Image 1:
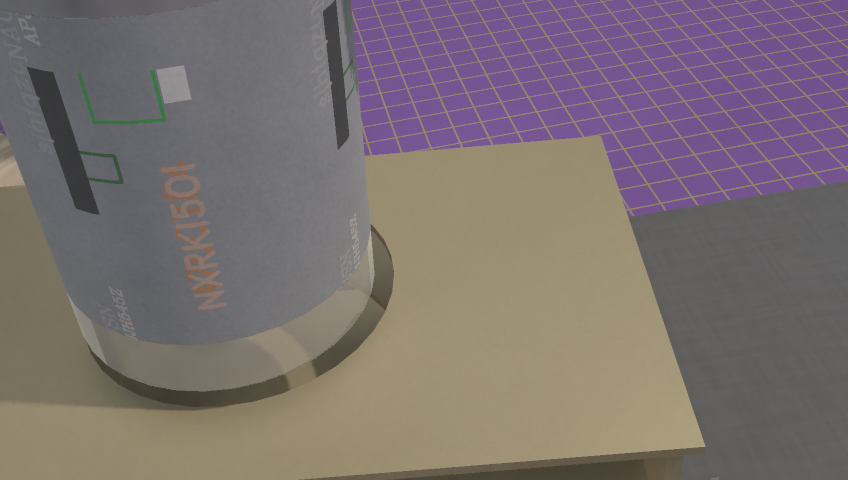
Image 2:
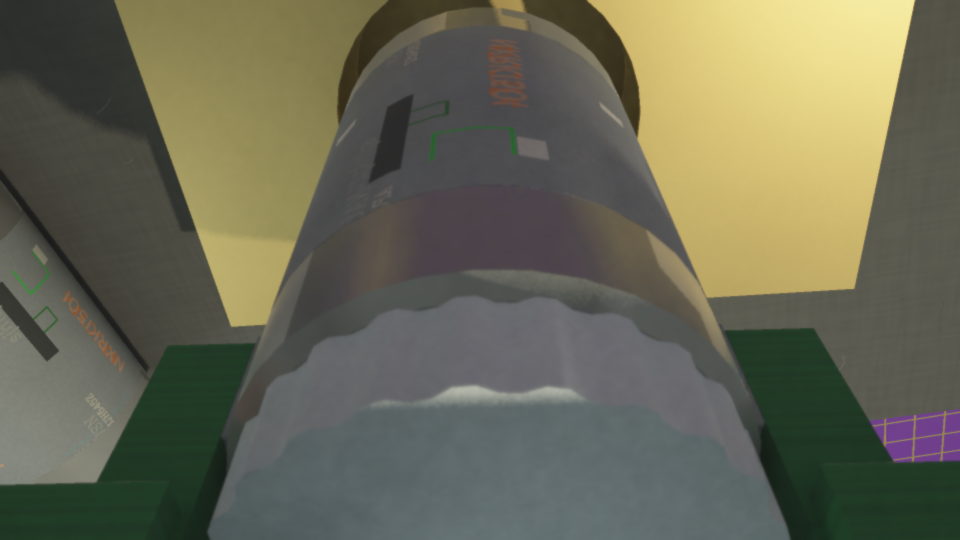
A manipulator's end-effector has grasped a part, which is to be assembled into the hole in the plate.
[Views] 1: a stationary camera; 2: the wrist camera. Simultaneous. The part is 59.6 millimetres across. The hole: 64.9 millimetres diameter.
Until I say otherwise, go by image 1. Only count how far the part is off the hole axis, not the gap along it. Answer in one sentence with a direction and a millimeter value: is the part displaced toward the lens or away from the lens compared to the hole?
It is displaced 3 mm toward the lens.
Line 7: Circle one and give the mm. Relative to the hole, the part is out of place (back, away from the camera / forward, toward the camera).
Forward, toward the camera, 3 mm
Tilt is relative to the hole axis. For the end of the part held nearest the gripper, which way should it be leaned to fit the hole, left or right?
left
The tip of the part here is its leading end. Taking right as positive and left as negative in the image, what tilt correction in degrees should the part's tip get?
2°
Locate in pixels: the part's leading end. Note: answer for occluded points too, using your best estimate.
[230, 286]
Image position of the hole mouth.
[240, 286]
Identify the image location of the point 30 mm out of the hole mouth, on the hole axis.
[209, 171]
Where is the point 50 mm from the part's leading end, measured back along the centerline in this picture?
[182, 72]
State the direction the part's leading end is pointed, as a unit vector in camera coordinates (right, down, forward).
[0.03, 0.76, 0.65]
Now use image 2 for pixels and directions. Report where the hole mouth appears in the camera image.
[487, 124]
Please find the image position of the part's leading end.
[484, 147]
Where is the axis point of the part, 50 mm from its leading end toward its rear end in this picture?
[487, 279]
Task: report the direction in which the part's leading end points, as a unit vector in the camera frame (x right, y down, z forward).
[-0.01, -0.55, 0.83]
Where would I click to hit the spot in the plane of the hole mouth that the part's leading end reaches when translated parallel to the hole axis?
[484, 140]
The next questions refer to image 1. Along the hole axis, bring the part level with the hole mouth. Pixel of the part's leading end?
[233, 298]
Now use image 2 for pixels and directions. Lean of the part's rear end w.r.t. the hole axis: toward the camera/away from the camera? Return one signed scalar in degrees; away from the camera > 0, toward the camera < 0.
0
